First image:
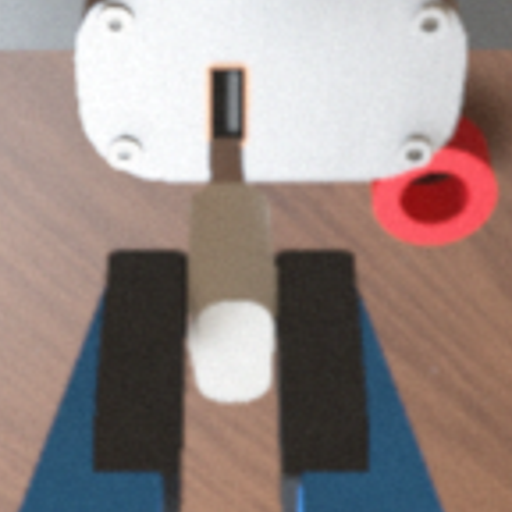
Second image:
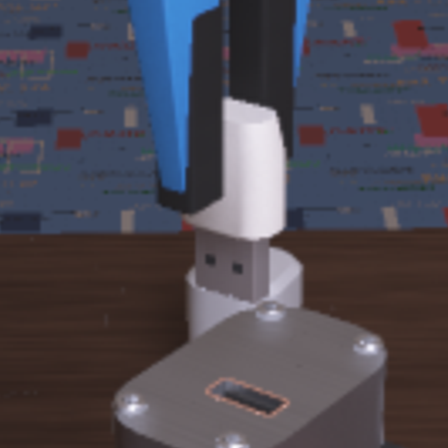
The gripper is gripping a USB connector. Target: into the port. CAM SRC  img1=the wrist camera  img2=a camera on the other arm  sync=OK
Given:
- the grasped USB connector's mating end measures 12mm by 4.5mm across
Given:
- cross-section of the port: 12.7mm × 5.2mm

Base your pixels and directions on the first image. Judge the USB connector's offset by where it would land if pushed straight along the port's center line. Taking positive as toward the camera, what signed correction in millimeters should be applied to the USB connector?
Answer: -2.9 mm
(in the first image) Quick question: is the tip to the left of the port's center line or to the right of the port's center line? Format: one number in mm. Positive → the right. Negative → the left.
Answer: -0.2
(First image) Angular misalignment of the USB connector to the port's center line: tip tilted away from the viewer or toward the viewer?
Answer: Away
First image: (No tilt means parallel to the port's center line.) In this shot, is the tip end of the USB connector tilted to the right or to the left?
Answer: It's tilted to the left.
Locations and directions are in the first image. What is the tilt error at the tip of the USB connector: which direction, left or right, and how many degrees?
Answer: Left, 2°
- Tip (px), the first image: [225, 177]
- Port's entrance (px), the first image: [227, 105]
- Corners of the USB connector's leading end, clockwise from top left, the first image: [206, 138], [243, 137], [243, 215], [207, 216]
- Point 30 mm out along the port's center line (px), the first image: [226, 254]
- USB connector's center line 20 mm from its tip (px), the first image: [230, 284]
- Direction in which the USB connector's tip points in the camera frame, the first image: [-0.03, -0.67, 0.74]
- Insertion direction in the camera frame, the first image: [0.00, -0.70, 0.72]
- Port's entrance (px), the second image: [246, 396]
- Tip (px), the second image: [232, 291]
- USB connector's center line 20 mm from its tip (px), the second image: [231, 176]
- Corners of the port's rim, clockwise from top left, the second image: [206, 391], [225, 379], [287, 402], [269, 415]
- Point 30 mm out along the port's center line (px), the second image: [248, 236]
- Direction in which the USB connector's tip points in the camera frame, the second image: [0.02, 0.86, 0.51]
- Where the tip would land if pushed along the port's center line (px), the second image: [232, 392]
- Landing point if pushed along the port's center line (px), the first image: [225, 87]
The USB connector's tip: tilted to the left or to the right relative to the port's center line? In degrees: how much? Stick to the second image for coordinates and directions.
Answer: 0 degrees
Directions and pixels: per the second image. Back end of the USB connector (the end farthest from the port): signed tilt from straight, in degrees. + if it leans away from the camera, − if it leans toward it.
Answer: 3°
